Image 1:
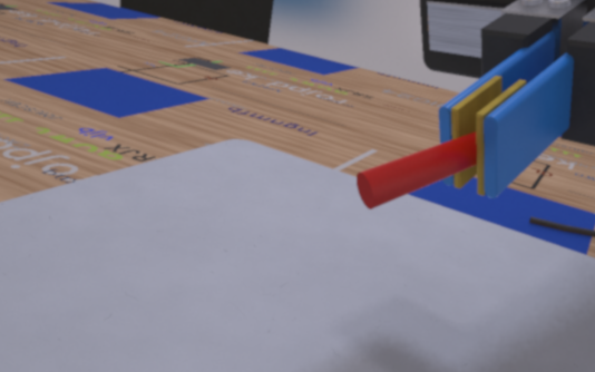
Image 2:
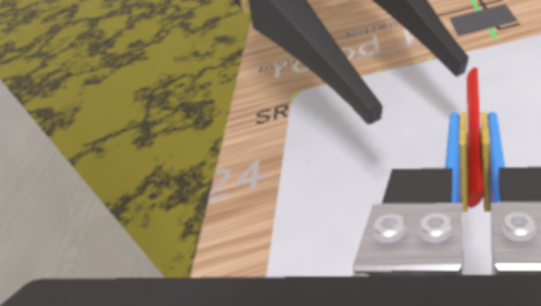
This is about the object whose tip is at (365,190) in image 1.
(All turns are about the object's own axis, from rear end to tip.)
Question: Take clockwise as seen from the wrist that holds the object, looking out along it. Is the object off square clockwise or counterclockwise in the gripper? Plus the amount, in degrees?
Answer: clockwise, 27.7°
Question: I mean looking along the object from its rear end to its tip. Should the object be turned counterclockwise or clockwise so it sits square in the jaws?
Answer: counterclockwise
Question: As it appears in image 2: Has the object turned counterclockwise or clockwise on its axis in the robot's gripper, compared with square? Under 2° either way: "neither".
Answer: clockwise
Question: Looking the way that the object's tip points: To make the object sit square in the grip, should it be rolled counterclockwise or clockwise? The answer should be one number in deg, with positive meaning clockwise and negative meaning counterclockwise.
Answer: -27.7
